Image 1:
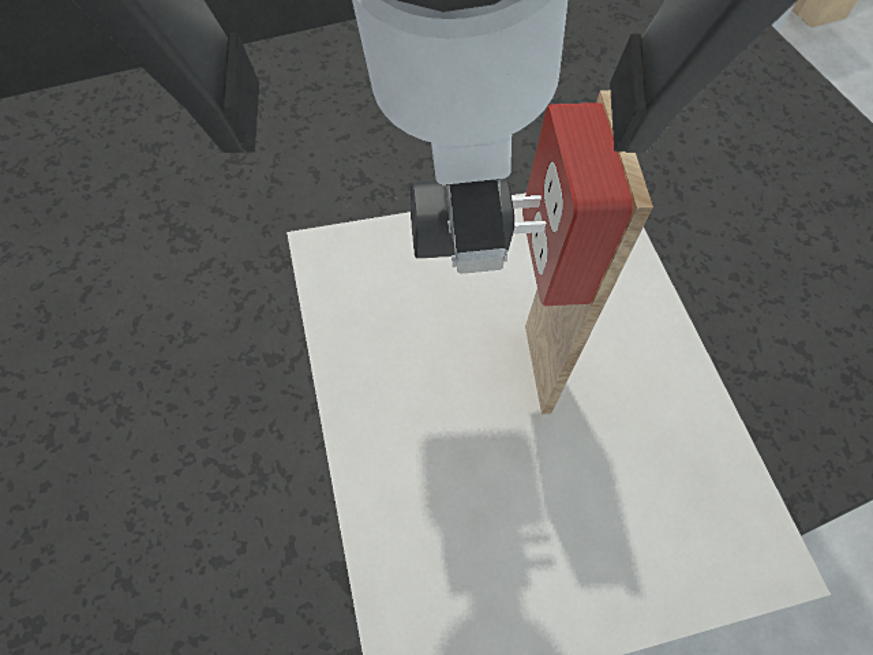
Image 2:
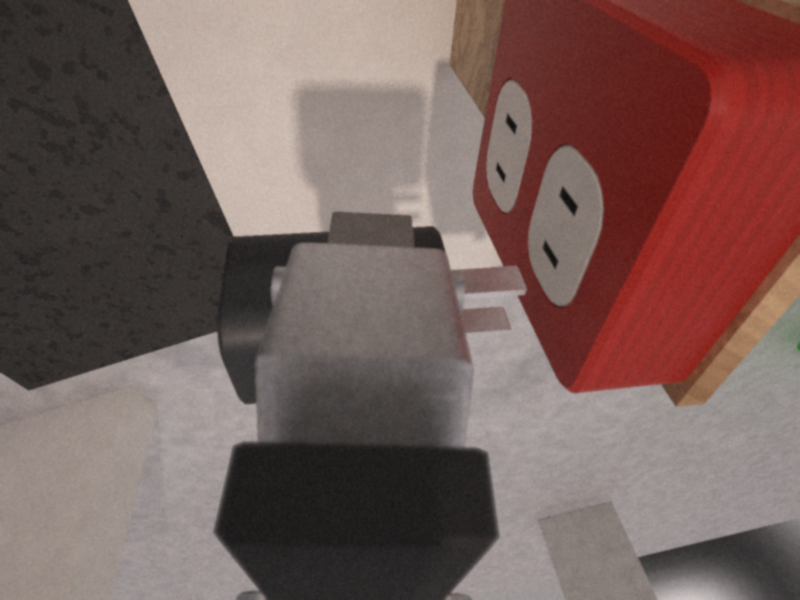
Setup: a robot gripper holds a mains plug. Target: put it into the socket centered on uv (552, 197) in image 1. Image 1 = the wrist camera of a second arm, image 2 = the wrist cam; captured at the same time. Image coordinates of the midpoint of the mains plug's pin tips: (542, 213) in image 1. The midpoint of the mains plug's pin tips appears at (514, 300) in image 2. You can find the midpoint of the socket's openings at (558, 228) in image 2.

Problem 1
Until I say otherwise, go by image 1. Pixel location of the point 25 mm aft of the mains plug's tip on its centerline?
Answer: (484, 217)
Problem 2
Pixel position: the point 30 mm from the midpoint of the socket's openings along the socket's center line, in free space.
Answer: (485, 200)
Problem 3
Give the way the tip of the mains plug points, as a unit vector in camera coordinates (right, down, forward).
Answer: [0.99, -0.07, 0.08]
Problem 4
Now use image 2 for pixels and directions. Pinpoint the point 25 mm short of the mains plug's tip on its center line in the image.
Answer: (392, 309)
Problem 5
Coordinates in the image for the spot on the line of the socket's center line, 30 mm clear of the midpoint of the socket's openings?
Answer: (406, 237)
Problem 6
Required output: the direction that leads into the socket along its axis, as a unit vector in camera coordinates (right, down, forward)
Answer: [0.99, -0.07, 0.13]
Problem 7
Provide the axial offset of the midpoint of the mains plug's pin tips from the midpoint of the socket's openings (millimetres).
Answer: 7.9 mm
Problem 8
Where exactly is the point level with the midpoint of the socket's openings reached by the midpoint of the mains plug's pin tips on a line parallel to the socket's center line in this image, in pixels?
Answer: (550, 297)
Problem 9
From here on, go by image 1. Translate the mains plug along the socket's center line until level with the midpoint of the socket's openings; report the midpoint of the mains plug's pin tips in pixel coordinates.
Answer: (561, 213)
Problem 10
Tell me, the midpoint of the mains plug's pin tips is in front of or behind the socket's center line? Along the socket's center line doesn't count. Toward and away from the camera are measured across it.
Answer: in front
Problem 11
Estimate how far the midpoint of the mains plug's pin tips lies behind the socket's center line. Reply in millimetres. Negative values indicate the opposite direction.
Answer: -12.9
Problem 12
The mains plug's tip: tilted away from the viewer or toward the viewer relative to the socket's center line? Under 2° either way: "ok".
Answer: ok
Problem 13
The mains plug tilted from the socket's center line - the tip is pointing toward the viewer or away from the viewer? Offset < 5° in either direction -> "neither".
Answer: neither
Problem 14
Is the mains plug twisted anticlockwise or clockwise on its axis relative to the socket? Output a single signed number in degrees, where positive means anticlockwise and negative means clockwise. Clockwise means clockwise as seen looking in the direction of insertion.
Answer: -6
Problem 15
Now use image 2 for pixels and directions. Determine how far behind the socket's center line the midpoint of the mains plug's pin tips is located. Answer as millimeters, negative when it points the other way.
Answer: 5.0
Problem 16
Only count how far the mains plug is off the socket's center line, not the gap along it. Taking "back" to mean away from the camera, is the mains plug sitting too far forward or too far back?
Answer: too far back
